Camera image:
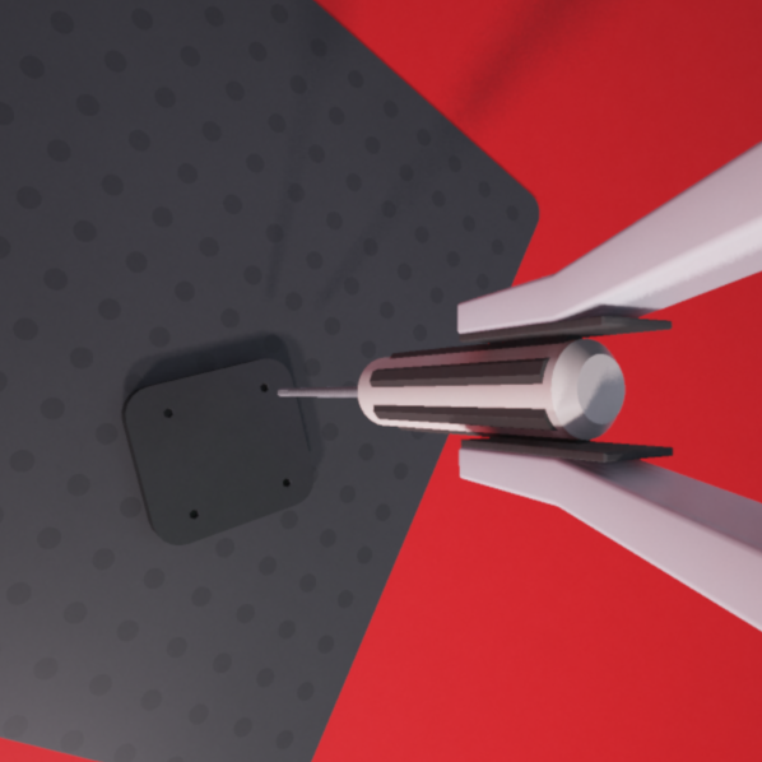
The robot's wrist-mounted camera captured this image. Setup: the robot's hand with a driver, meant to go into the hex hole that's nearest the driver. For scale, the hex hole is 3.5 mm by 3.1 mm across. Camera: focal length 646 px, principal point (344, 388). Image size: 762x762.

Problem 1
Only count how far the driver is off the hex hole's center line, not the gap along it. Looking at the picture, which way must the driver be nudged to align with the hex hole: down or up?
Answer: Up
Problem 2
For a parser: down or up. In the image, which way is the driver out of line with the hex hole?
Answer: down
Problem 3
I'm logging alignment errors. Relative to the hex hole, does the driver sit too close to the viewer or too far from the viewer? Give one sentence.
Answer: It sits too close to the viewer.
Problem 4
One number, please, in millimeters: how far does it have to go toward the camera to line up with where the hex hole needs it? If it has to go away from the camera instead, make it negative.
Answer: -2.1 mm
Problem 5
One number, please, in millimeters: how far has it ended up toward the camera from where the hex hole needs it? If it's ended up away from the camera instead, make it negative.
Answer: +2.1 mm
